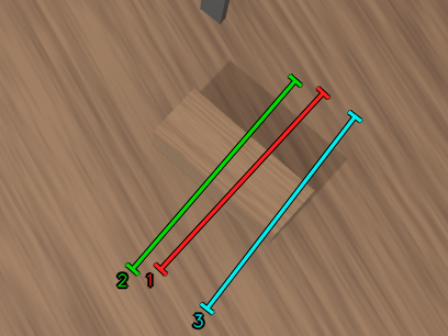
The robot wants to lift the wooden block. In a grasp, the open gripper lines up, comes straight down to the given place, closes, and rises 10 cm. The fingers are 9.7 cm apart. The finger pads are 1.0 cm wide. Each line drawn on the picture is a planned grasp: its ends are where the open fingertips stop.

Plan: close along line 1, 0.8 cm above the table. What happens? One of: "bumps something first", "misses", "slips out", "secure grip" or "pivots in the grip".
secure grip
